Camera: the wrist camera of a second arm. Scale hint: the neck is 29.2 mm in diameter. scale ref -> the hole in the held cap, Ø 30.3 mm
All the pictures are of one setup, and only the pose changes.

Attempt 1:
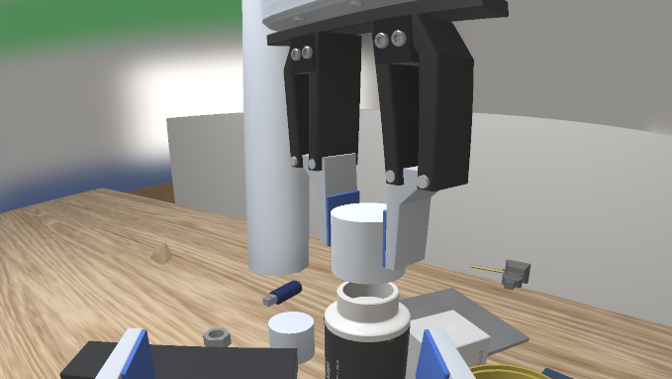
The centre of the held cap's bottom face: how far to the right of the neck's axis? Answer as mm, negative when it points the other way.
0.0
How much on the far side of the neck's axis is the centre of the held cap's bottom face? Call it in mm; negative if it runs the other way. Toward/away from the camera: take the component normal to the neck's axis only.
0.0
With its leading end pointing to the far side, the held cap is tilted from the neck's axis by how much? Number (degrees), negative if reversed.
0.0
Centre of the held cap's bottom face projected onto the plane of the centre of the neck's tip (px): (368, 289)

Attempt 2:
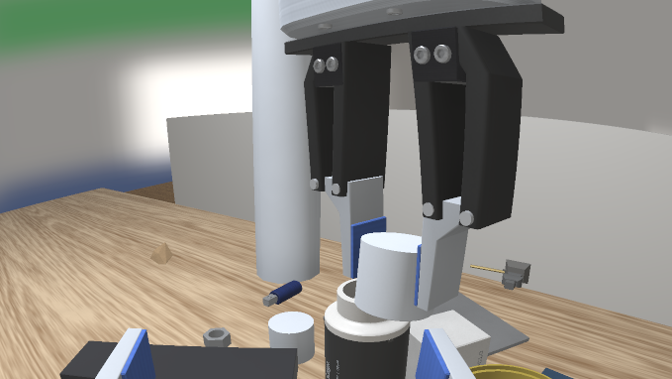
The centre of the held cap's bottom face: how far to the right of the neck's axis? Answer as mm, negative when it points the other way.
11.8
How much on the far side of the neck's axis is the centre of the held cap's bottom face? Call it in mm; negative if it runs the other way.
-20.8
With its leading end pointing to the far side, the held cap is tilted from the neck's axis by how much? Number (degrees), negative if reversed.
-5.7
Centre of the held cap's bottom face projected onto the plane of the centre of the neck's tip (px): (393, 310)

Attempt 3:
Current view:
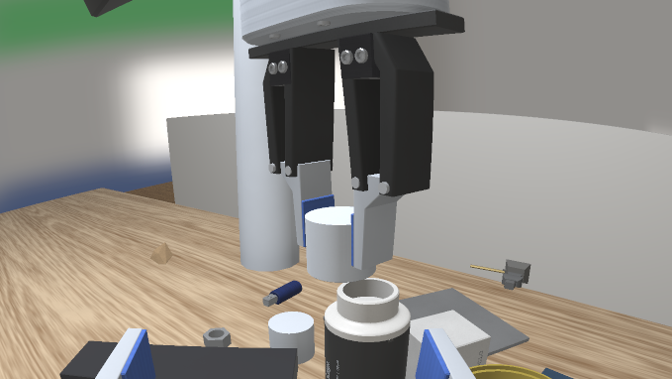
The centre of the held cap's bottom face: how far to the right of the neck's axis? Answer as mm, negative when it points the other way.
-12.9
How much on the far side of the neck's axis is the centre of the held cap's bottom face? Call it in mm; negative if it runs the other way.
12.7
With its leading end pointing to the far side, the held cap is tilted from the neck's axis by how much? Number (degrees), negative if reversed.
0.0
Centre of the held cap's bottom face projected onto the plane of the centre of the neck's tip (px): (341, 278)

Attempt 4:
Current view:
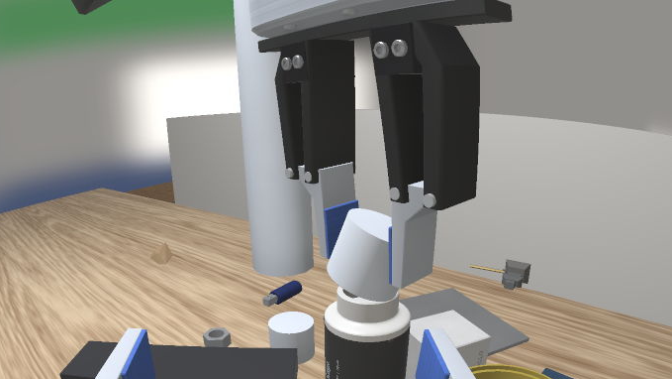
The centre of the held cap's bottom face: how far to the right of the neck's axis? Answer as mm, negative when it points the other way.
-3.1
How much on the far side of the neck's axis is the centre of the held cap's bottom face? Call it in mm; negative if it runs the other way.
-4.5
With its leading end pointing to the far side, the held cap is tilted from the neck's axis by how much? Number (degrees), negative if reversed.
3.4
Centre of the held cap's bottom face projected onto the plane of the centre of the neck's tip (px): (361, 293)

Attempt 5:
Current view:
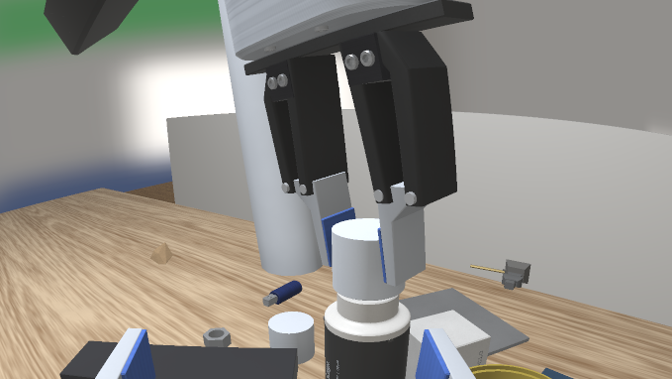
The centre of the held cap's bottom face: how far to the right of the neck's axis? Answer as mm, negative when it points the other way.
0.2
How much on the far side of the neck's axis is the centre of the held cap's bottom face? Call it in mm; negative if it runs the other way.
0.2
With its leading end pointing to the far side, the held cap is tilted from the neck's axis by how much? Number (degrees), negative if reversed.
0.0
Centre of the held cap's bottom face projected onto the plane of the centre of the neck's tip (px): (368, 289)

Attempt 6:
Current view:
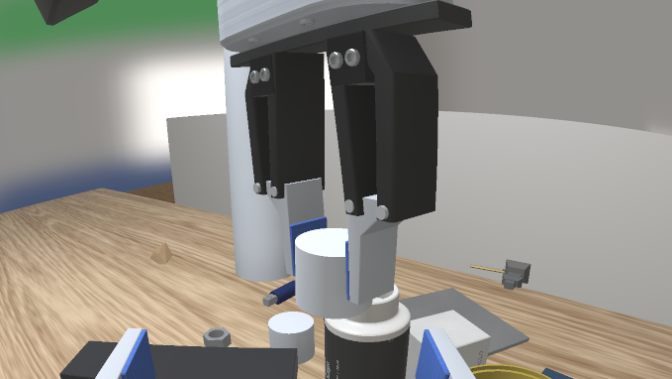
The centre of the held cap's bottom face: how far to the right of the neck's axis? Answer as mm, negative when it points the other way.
-15.4
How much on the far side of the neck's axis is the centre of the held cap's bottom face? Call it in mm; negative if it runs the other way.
-13.0
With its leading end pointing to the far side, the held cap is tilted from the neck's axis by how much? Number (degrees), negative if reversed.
2.1
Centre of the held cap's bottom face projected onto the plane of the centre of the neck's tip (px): (334, 301)
